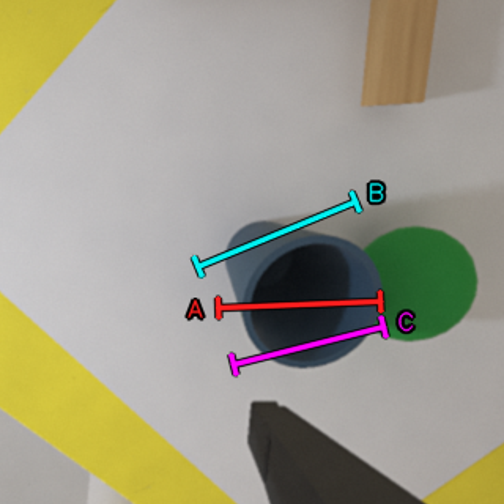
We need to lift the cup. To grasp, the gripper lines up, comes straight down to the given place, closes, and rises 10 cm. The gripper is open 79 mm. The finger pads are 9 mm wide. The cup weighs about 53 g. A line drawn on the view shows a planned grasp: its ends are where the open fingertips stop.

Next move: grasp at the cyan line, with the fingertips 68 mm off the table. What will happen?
It slips out as the fingers close.
